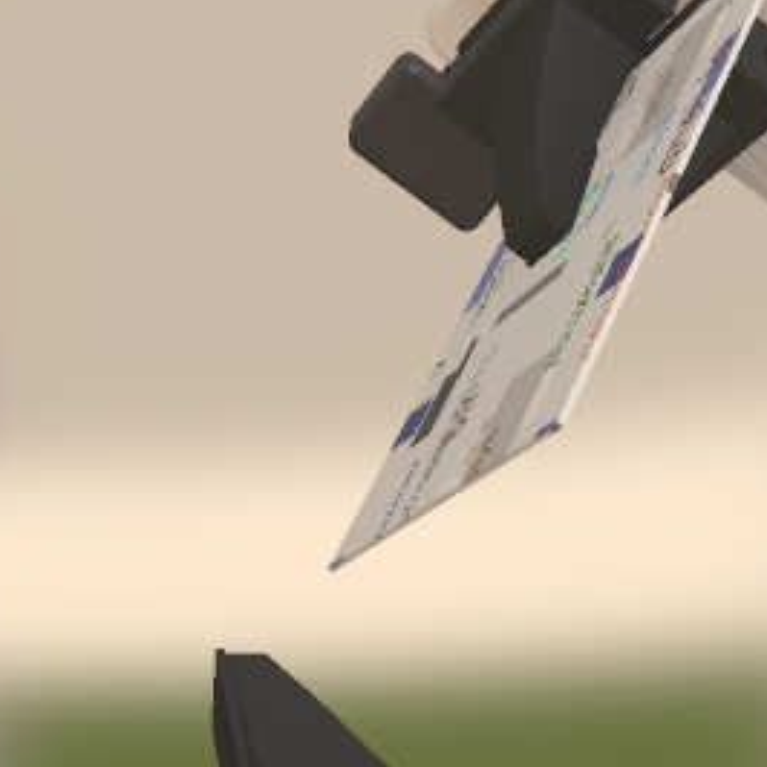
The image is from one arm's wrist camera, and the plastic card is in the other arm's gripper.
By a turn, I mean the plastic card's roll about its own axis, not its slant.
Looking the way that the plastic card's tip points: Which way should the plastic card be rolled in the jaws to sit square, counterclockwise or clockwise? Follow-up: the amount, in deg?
3° counterclockwise
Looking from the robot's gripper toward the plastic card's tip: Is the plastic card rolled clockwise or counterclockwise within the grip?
clockwise
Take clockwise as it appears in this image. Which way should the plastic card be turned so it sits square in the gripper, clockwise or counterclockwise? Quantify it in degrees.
3° clockwise
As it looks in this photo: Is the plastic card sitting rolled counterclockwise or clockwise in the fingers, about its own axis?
counterclockwise
